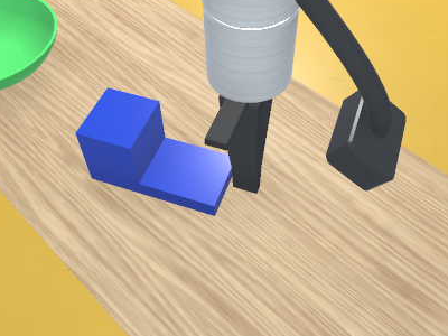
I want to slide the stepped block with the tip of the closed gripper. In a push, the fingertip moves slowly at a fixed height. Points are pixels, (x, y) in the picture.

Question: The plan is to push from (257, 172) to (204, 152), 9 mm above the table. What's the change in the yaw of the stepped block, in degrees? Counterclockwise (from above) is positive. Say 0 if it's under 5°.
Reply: 11
